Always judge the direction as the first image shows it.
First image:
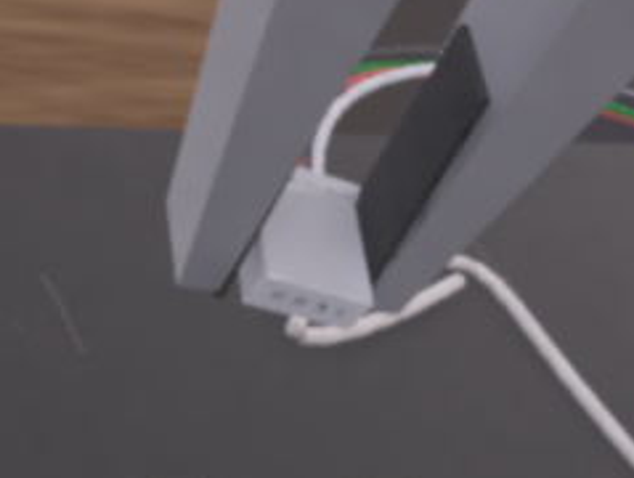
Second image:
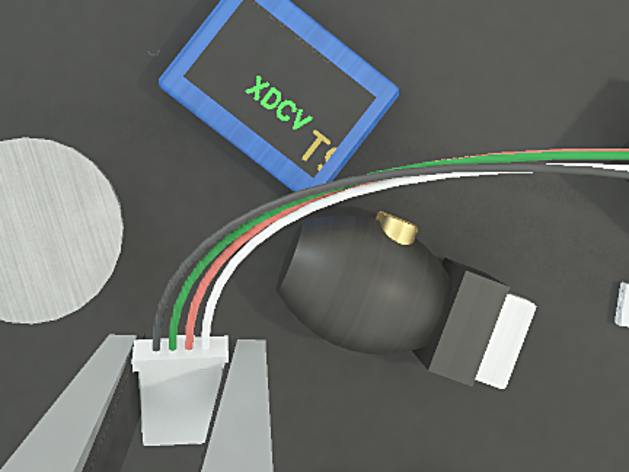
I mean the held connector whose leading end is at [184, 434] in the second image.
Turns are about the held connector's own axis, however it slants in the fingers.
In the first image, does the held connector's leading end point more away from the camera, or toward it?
toward

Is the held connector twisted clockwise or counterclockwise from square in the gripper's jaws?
clockwise
